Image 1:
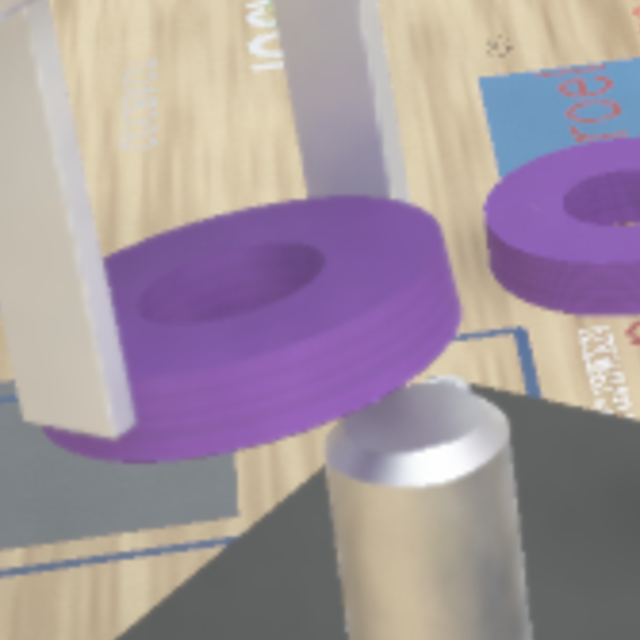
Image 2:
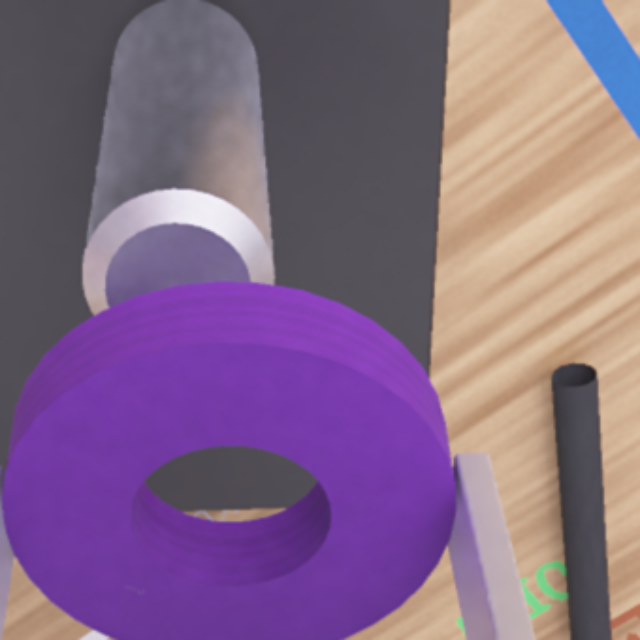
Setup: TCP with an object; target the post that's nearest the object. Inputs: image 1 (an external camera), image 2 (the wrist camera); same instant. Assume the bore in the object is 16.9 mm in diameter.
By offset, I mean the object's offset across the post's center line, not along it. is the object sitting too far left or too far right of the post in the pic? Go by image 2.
too far right

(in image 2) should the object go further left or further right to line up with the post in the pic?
further left

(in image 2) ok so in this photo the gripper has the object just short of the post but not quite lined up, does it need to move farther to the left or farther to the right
farther to the left

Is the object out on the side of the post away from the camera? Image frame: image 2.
Yes

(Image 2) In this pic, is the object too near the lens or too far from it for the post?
Too far

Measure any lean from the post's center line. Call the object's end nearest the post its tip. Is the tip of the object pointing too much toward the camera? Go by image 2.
Yes

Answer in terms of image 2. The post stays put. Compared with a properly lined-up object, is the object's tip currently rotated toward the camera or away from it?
The tip is rotated 9° toward the camera.

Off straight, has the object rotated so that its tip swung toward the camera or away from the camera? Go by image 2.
Toward the camera
